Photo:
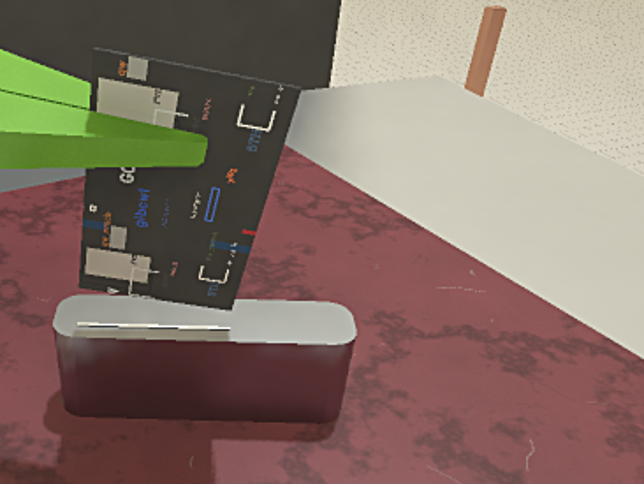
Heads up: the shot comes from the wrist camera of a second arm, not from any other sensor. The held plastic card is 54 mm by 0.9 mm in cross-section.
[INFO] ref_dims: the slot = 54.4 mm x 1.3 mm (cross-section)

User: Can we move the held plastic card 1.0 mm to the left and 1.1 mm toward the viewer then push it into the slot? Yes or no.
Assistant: No. Tilt the held plastic card's top 8° to the left and 15° away from the viewer, pivoting on its leading end. Then make that move, and guide it straight in.

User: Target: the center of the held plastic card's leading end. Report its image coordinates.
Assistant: [155, 299]

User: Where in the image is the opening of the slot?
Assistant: [153, 326]

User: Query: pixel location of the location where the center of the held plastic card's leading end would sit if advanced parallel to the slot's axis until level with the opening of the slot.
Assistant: [156, 325]
